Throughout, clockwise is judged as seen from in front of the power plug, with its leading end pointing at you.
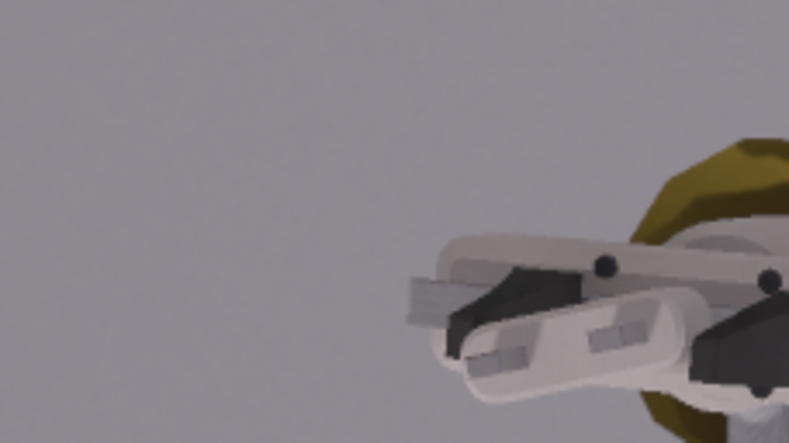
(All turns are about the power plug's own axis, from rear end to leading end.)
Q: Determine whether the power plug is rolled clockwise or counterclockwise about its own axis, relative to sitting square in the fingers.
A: Counterclockwise

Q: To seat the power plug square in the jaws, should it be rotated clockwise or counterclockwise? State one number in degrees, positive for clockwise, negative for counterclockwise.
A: 16.9
